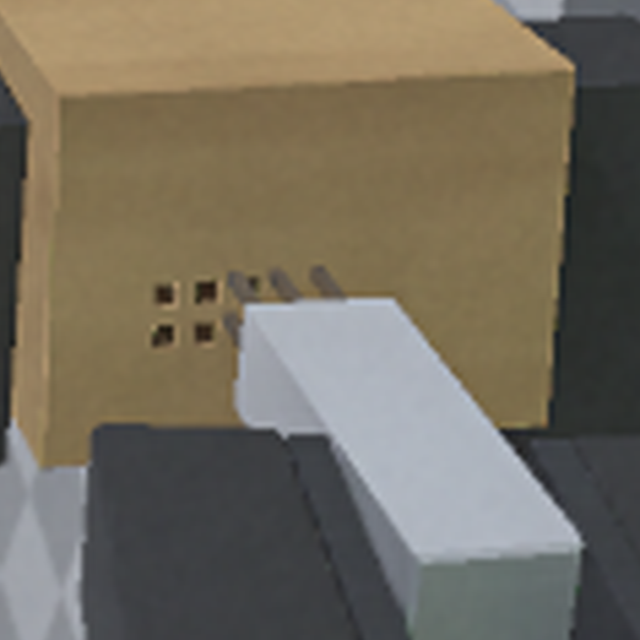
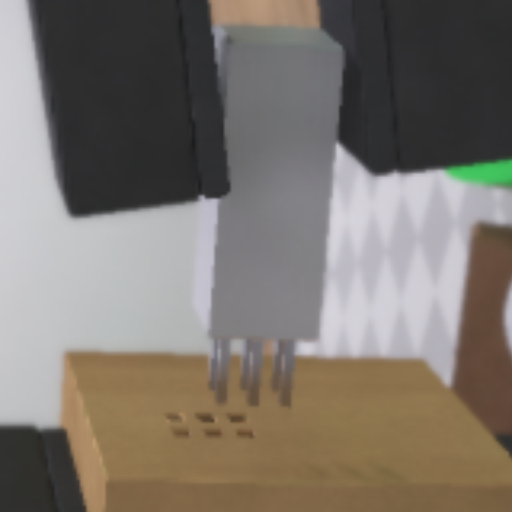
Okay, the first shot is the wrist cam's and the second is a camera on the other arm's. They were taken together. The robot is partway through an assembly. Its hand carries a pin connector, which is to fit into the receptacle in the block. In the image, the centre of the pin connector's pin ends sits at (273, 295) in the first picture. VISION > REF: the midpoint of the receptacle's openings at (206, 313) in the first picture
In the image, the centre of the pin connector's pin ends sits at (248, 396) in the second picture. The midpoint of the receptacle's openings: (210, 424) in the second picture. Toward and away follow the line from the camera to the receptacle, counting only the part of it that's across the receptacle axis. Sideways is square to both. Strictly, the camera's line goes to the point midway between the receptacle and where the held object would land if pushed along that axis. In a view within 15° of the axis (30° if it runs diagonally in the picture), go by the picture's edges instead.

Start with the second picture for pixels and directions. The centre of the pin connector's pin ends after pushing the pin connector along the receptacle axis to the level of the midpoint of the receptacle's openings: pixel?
(247, 415)
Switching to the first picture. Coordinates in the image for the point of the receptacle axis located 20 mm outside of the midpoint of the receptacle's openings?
(338, 497)
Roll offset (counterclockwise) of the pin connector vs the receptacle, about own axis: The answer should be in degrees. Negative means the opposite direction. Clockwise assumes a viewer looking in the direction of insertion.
-1
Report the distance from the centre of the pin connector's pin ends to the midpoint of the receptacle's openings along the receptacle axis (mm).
1.6
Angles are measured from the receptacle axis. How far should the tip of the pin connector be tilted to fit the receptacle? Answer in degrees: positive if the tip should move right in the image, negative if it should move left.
-2°
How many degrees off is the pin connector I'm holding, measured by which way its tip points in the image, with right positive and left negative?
2°
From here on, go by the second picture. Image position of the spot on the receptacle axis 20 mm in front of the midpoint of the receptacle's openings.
(226, 174)
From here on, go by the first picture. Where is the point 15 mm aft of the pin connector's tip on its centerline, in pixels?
(375, 439)
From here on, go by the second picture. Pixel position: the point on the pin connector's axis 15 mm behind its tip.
(263, 214)
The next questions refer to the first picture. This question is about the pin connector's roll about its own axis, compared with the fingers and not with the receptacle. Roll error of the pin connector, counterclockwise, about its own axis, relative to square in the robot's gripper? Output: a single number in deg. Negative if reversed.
0
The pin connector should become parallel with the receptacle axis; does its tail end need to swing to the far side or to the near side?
near side
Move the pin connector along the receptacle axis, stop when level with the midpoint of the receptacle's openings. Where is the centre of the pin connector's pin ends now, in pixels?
(263, 282)
